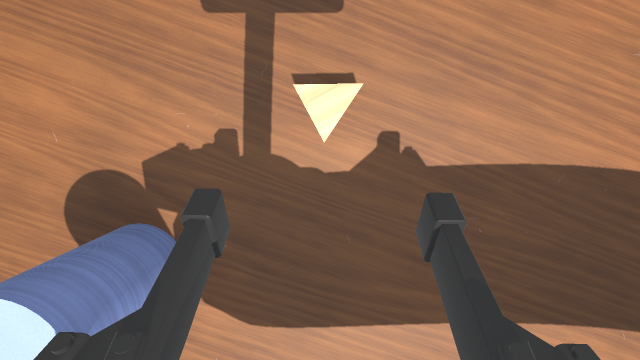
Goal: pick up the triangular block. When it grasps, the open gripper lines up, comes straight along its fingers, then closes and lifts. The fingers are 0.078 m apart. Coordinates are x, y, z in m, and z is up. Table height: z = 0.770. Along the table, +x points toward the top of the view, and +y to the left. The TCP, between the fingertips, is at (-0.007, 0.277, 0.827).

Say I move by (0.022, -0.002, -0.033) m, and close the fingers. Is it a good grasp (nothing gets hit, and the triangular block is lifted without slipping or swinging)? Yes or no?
No
